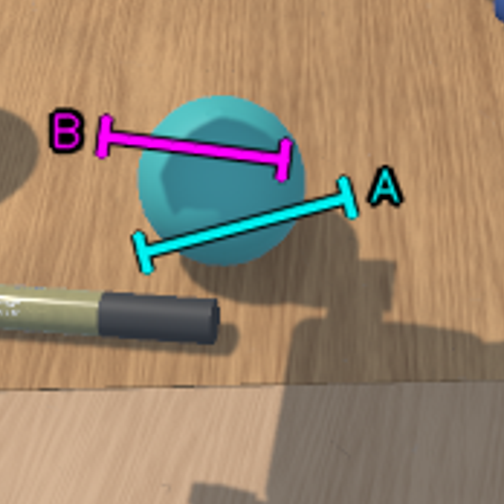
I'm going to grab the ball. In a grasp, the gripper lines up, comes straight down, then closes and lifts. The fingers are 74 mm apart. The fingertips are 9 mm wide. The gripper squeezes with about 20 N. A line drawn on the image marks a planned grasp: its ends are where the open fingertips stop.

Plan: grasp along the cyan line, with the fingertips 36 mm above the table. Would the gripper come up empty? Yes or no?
Yes
